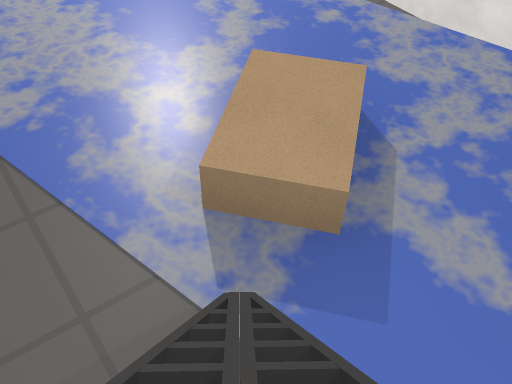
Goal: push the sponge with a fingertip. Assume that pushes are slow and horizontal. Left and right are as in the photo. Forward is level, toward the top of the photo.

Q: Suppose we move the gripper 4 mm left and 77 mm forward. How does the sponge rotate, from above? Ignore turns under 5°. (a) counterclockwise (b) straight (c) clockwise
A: c

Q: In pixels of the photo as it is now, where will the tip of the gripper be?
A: (234, 150)

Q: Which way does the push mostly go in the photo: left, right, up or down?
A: up

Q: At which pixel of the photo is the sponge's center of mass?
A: (291, 131)

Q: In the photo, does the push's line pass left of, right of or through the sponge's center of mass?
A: Left of it
